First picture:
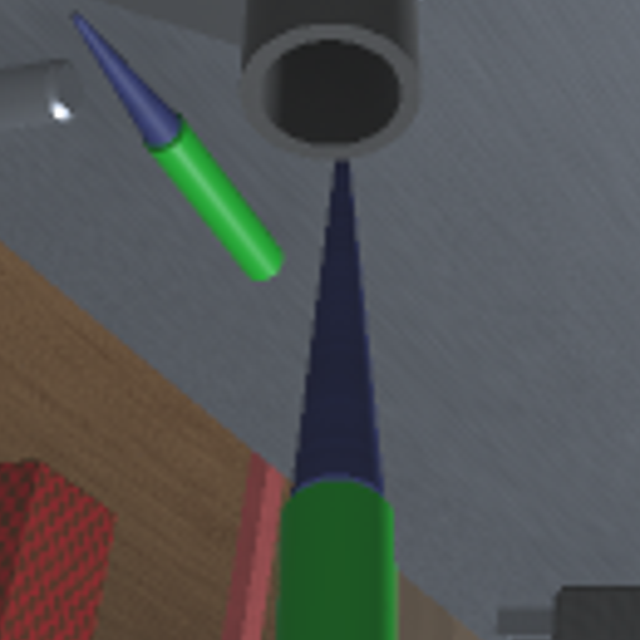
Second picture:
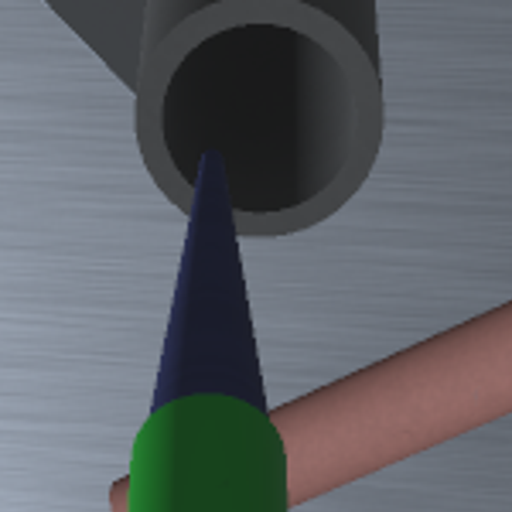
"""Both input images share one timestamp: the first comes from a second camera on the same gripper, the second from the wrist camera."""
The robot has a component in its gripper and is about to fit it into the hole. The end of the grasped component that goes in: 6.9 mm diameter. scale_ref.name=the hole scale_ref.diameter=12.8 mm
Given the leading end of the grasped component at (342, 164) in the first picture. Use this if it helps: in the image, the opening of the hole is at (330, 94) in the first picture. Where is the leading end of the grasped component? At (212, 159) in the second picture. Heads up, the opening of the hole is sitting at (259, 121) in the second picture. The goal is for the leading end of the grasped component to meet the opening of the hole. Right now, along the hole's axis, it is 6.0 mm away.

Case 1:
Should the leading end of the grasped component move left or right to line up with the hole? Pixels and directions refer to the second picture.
right

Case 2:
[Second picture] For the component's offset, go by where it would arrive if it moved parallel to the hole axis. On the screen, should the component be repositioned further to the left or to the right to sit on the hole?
It should be repositioned further to the right.

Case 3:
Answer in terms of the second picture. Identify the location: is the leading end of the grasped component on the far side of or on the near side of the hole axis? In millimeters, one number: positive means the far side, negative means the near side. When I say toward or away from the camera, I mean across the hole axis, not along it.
0

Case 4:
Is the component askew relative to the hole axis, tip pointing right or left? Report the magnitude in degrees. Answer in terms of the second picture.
1° left
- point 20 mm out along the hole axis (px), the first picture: (328, 265)
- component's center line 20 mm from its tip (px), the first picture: (339, 346)
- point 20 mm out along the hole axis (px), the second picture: (256, 267)
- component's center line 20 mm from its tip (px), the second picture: (210, 315)
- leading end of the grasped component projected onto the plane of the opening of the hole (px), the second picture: (214, 118)
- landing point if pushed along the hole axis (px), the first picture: (342, 116)

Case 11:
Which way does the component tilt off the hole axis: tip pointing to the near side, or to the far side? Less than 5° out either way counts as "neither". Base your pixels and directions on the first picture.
neither
